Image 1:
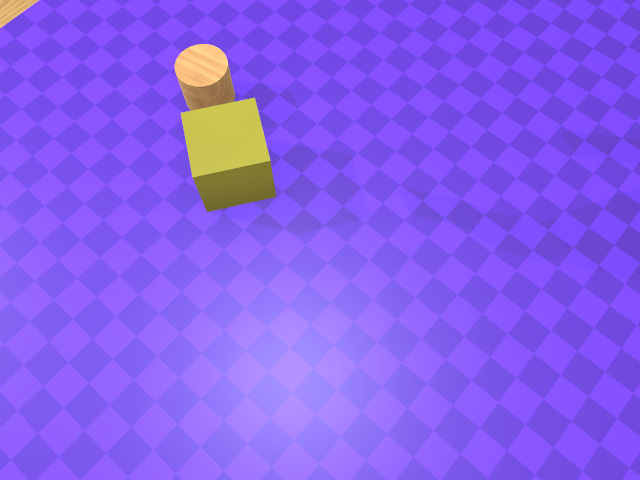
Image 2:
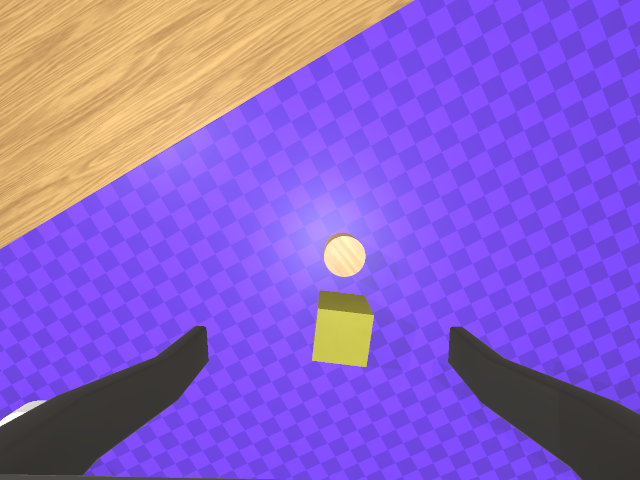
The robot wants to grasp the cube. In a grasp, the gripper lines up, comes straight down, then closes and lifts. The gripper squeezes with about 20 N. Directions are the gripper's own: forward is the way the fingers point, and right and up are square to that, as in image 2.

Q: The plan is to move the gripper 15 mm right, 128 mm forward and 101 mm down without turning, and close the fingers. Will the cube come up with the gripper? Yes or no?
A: No

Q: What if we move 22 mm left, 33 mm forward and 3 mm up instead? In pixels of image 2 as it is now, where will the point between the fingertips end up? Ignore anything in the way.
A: (289, 309)

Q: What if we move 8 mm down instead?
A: (326, 361)
